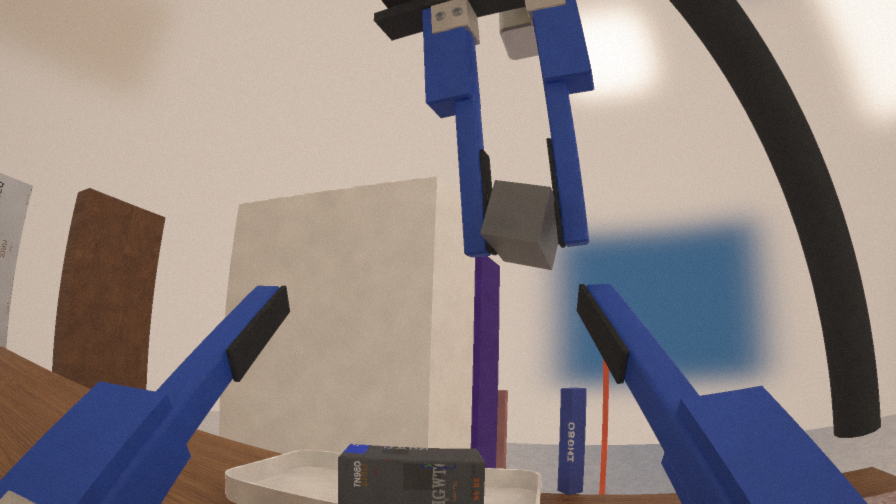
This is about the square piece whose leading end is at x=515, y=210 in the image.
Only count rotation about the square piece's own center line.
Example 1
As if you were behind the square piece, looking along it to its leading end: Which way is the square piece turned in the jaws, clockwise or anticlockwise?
anticlockwise

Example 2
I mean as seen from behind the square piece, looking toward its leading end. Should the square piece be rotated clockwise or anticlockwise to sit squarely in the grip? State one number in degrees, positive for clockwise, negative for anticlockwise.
+16

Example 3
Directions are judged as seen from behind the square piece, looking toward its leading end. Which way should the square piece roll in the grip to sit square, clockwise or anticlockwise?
clockwise

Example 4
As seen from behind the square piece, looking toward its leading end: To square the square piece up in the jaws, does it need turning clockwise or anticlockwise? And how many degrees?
clockwise, 16°

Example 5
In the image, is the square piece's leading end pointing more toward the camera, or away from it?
toward
